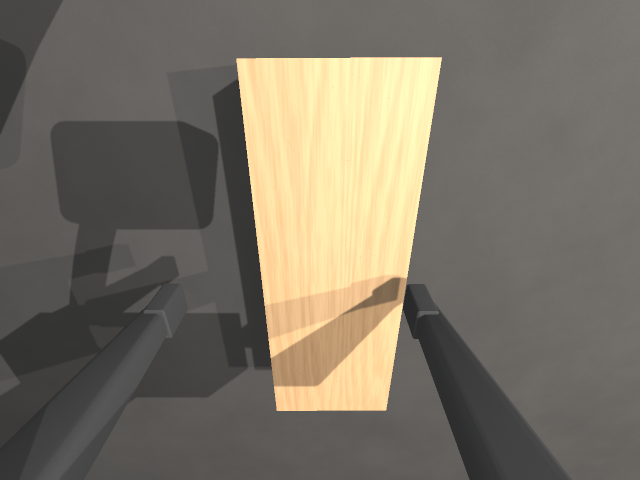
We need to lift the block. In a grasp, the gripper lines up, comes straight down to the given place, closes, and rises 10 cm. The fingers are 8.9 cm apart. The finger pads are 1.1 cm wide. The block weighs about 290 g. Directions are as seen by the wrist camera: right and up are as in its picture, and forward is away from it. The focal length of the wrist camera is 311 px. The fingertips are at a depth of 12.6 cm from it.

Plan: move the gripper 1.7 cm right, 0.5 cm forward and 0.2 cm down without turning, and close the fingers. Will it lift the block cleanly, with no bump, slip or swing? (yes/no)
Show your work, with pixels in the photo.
Open fingertips: [231, 299] and [442, 299]
Their height above the table: 5.1 cm
Way in: clear.
Between the pads: nothing. They close 0.6 cm short of it.
Answer: no

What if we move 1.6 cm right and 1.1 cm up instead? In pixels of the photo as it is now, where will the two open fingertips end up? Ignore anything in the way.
[225, 268] and [443, 269]
